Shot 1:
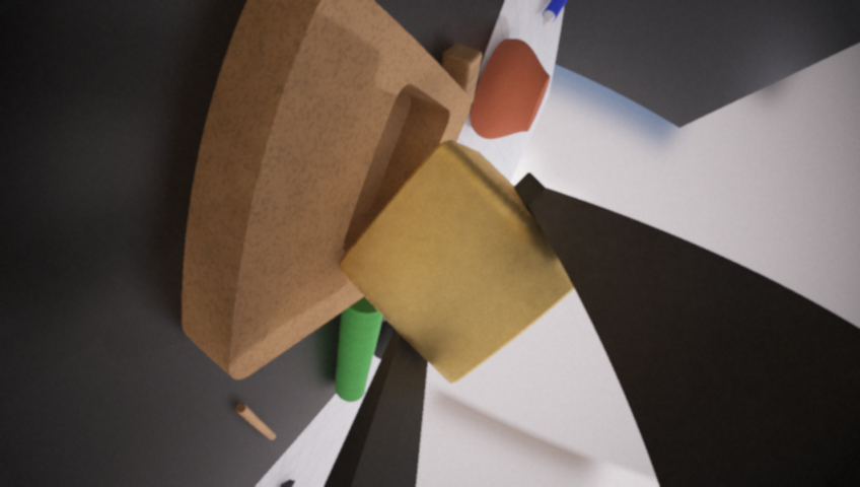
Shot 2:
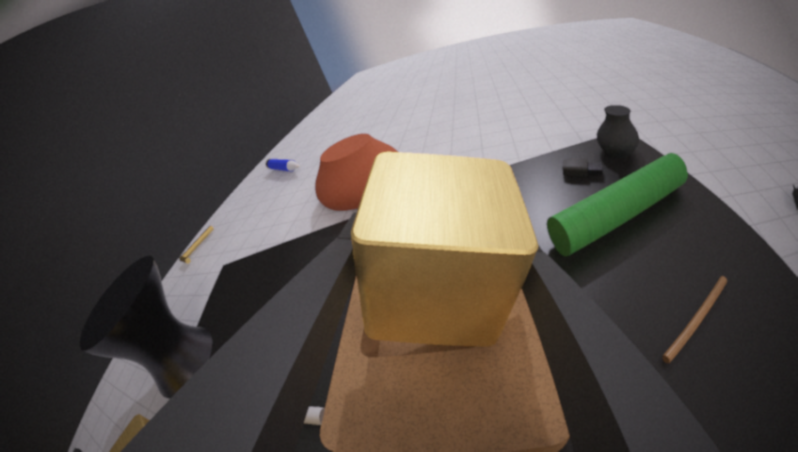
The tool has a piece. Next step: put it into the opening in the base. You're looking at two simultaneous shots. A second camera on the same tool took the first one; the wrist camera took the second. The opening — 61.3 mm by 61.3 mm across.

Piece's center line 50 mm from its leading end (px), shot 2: (443, 205)
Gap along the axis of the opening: 0.0098 m
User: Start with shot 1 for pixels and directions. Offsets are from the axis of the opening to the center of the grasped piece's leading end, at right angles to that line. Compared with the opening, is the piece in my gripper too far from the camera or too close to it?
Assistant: It's too close to the camera.
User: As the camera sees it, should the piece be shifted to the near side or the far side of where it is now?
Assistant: the far side
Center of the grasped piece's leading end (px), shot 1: (415, 201)
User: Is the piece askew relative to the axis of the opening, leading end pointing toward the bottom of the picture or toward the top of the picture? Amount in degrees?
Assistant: Up, 20°
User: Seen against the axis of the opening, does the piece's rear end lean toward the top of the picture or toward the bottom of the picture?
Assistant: Down
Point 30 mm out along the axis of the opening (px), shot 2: (403, 260)
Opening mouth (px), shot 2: (422, 300)
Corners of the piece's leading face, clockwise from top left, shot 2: (382, 247), (485, 253), (496, 345), (365, 337)
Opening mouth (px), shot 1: (404, 171)
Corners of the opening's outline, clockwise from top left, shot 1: (403, 78), (452, 112), (405, 229), (338, 256)
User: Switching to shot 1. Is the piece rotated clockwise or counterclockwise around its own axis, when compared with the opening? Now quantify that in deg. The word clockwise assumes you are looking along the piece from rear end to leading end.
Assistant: 0°
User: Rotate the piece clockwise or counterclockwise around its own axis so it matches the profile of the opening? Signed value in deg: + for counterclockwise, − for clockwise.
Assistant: 0
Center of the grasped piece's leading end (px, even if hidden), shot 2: (433, 291)
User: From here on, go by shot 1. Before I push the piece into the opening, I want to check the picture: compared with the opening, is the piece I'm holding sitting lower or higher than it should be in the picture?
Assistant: lower
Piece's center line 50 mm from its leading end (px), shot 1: (507, 296)
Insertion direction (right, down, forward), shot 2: [0.33, 0.74, 0.58]
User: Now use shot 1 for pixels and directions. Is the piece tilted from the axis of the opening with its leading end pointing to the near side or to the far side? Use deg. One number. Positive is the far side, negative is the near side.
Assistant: -3
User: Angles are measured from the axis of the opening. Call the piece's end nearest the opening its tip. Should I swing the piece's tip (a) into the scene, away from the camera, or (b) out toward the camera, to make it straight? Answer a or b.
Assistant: a
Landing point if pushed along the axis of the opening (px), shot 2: (438, 304)
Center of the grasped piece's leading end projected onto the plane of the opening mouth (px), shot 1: (393, 191)
